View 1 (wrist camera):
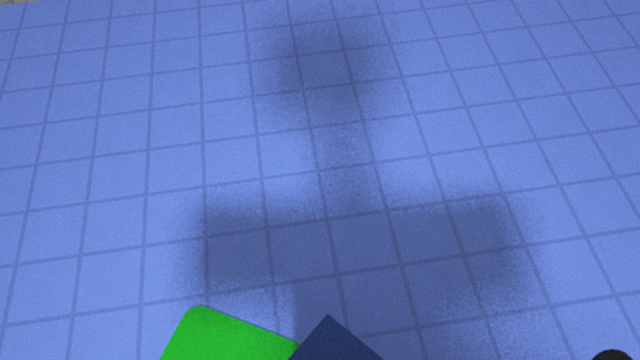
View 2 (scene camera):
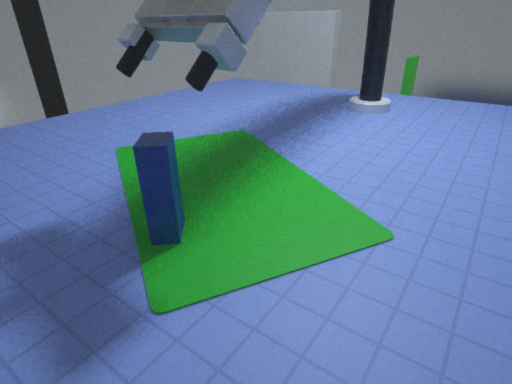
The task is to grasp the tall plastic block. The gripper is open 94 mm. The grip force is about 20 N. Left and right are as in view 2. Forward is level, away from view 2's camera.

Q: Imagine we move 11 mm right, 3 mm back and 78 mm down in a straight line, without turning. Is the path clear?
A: Yes.
